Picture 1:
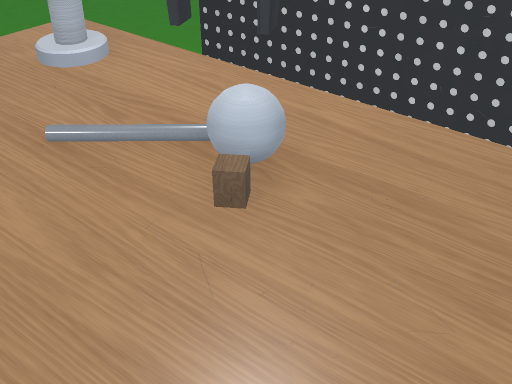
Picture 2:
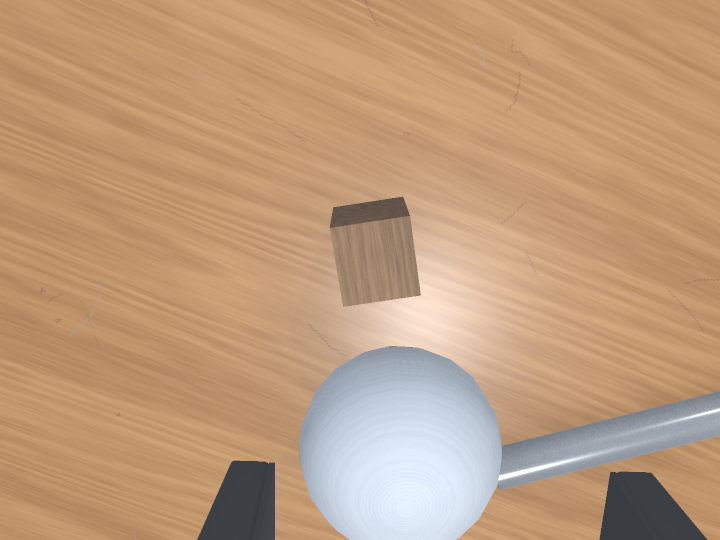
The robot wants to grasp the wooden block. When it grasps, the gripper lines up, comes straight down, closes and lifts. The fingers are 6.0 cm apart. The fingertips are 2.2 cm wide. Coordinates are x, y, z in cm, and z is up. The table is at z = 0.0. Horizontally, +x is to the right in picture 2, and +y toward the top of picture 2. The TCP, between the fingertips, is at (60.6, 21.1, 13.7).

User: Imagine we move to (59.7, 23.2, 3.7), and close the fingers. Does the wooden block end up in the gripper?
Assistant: No

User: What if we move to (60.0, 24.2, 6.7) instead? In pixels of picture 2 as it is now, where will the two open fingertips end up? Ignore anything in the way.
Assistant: (279, 248) and (500, 256)

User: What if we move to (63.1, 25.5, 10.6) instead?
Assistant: (405, 235) and (690, 245)

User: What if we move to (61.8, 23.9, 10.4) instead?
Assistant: (343, 308) and (617, 317)
